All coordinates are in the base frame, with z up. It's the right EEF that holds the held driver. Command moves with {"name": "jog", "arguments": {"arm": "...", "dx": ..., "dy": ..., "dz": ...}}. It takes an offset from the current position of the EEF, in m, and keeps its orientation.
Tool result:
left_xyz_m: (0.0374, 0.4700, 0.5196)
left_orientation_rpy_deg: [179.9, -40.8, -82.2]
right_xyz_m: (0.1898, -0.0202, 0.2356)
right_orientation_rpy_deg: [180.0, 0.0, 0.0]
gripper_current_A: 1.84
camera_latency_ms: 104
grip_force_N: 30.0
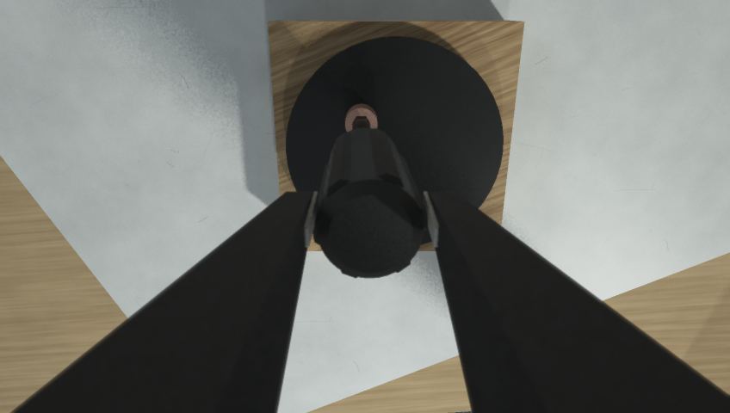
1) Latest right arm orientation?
[180.0, 0.0, 0.0]
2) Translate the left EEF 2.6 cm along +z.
{"name": "jog", "arguments": {"arm": "left", "dx": 0.0000, "dy": 0.0000, "dz": 0.0260}}
